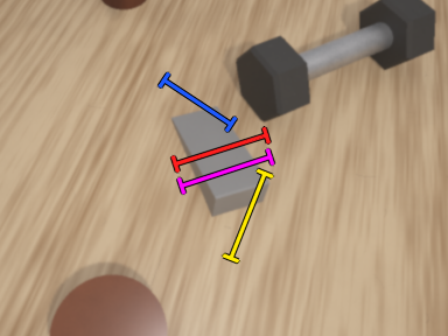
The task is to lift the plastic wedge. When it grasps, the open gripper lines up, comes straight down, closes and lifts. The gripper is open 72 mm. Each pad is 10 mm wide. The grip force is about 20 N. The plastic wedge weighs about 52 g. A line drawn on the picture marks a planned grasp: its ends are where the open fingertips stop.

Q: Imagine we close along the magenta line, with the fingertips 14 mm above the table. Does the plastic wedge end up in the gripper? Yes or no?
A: Yes
